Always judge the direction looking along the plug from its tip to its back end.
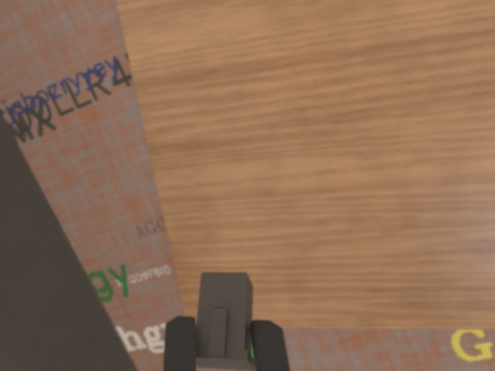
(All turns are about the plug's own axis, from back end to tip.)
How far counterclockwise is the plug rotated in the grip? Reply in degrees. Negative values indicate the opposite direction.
-19
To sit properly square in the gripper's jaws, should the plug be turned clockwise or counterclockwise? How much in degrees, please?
counterclockwise, 19 deg
